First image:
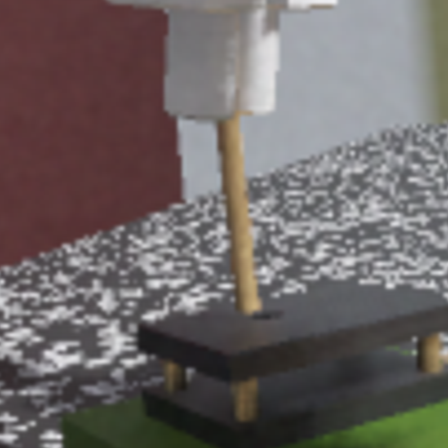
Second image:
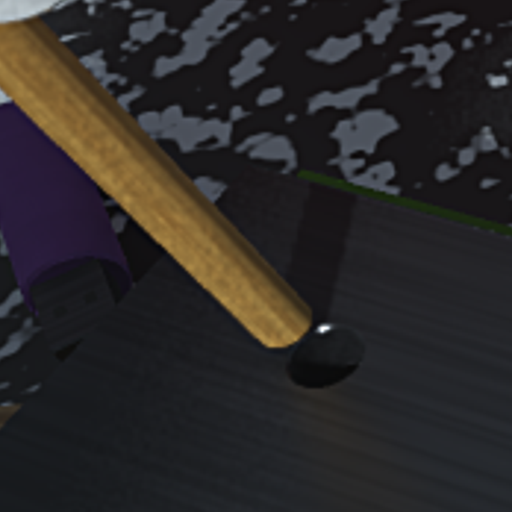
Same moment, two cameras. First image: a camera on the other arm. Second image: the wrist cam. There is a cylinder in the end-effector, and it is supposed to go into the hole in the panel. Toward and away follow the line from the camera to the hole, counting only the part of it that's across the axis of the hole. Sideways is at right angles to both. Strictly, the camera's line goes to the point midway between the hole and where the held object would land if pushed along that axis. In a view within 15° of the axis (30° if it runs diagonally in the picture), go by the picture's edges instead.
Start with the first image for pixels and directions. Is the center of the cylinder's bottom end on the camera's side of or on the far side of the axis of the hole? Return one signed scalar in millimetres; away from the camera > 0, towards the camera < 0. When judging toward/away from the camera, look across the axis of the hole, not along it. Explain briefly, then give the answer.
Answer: The first image: tip at (247, 309), hole at (267, 315)
The second image: tip at (285, 324), hole at (325, 356)
Let g be the gap along the axis, d the offset away from the first image's camera, and s the offset to the right in the first image
s ≈ -3.8 mm
In the first image it looks 1.6 mm out along the axis: 0.98 g + 0.2 d = 1.6
In the second image it looks -1.2 mm across the axis (right is positive): 1.0 d + 0.01 s = -1.2
Solving: g = 1.9 mm, d = -1.2 mm
Final answer: -1.2
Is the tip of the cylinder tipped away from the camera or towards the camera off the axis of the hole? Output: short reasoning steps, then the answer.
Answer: If it were straight, the cylinder would be seen about 79° from end-on
It's seen about 72° from end-on
Its top leans 79 - 72 = 7° towards the camera, so its tip points away from the camera
Final answer: Away
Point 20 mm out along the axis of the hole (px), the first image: (257, 217)
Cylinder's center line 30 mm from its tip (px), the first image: (231, 162)
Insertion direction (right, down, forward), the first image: [0.09, 0.99, 0.09]
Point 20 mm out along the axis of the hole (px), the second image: (215, 196)
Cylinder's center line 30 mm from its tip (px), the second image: (42, 75)
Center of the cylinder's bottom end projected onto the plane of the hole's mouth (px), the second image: (294, 337)
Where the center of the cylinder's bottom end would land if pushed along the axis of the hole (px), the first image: (248, 318)
